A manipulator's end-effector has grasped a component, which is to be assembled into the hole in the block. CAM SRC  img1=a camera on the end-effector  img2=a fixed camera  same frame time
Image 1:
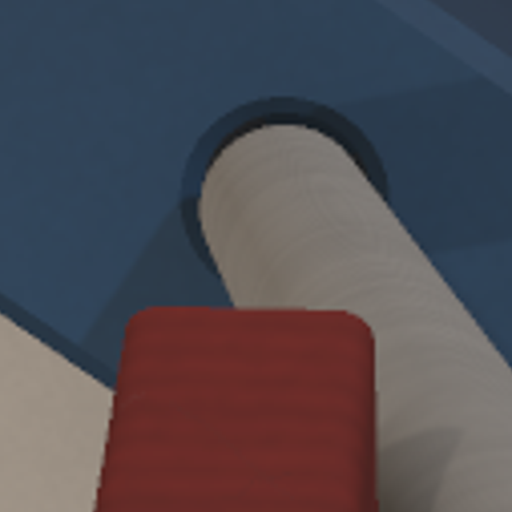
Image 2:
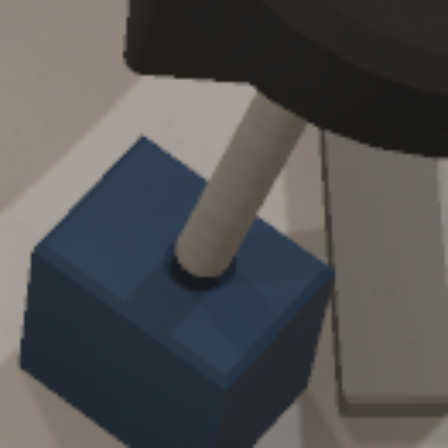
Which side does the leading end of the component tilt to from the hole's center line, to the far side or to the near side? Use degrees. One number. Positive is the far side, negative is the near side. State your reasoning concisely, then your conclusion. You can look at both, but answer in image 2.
Leading end at (201, 255)
30 mm back along its center line: (263, 142)
If it were straight, that would be at (223, 142)
The difference has a component of 9.1 px to the far side
At about 6.45 px/mm, that's 9.1 / 6.45 = 1.4 mm
Its rear end leans asin(1.4 / 30) = 3° that way, so its leading end points to the near side
Answer: -3
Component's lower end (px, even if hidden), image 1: (281, 205)
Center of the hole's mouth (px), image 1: (284, 200)
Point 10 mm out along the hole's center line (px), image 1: (267, 244)
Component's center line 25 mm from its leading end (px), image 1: (344, 311)
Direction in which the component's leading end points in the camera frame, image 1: [-0.10, -0.15, 0.98]
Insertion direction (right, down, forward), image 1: [0.08, -0.18, 0.98]
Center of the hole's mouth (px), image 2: (200, 262)
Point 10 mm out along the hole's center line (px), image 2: (207, 226)
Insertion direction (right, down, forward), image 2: [0.03, 0.42, 0.91]
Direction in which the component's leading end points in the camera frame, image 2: [-0.15, 0.42, 0.90]
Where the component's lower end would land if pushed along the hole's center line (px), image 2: (200, 261)
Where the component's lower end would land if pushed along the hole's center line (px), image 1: (284, 197)

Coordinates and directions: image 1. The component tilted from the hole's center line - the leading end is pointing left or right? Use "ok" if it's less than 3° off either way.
Left

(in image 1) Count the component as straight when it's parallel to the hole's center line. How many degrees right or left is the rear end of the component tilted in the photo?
10° right.
